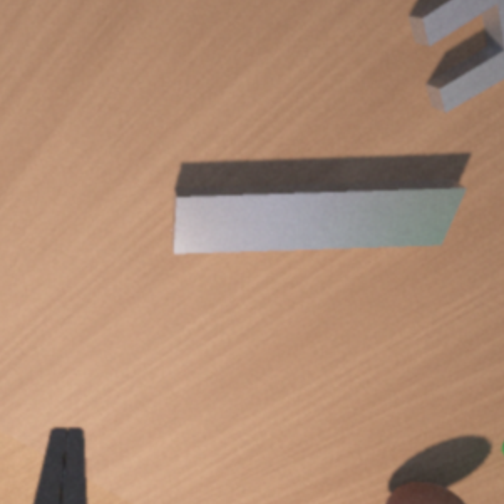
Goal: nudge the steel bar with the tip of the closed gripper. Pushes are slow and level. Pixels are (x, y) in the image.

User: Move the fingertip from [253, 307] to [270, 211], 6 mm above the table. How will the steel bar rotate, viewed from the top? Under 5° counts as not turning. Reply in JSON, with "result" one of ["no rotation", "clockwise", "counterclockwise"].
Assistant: {"result": "clockwise"}

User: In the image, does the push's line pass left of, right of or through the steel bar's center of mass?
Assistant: Left of it
